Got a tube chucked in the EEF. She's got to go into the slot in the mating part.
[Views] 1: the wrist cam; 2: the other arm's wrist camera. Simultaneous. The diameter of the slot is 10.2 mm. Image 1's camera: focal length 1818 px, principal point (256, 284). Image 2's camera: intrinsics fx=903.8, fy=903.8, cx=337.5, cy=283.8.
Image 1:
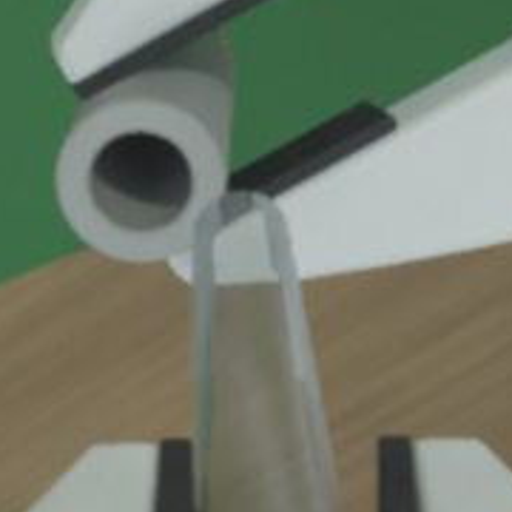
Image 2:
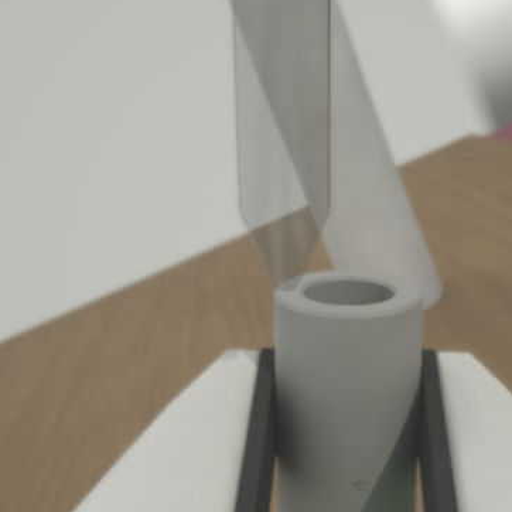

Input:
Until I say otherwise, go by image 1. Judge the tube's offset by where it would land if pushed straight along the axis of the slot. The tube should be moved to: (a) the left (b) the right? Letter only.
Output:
a
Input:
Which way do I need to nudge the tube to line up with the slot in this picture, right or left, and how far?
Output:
Left, 10 mm
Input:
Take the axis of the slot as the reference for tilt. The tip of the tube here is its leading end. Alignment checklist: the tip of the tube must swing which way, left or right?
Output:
right
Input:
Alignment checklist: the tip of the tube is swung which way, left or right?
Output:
left
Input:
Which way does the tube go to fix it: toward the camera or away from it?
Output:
Toward the camera, 1 mm.
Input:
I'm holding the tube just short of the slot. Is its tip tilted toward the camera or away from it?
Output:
Away from the camera.
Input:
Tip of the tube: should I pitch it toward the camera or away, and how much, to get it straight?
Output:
Toward, 2°
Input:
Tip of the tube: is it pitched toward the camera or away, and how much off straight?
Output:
Away, 2°
